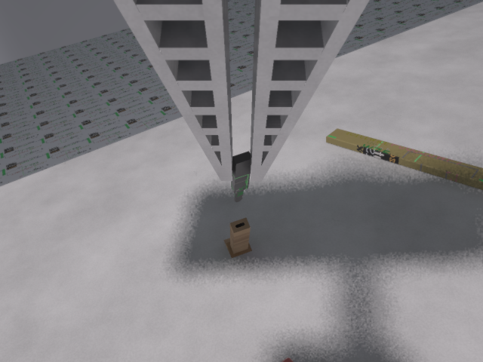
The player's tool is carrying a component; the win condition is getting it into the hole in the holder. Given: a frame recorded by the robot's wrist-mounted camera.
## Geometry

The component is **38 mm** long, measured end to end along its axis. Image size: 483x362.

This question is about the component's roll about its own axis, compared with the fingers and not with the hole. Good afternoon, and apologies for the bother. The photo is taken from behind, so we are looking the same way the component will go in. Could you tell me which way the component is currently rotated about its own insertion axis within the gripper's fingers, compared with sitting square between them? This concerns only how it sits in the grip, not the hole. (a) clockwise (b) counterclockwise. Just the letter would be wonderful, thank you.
b
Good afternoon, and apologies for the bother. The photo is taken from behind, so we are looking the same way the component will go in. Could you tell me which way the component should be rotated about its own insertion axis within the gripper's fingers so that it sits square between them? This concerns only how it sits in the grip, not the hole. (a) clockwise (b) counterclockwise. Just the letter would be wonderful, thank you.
a
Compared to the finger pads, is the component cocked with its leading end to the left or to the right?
Left
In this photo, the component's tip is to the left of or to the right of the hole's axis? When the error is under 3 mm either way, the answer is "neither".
neither
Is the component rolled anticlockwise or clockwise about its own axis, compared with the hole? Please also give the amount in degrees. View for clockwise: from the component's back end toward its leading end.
Unclear from this view: probably between 12.0° clockwise and 18.0° anticlockwise. A closer look or another angle would help.
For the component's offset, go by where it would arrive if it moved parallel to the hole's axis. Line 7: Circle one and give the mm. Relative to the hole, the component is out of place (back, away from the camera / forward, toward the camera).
Back, away from the camera, 4.3 mm
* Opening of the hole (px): [240, 225]
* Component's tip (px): [238, 201]
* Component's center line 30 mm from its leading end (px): [241, 168]
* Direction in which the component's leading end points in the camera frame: [-0.05, 0.47, 0.88]
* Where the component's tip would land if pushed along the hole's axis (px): [237, 216]
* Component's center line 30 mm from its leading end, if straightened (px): [239, 169]
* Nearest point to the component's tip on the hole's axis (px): [240, 210]
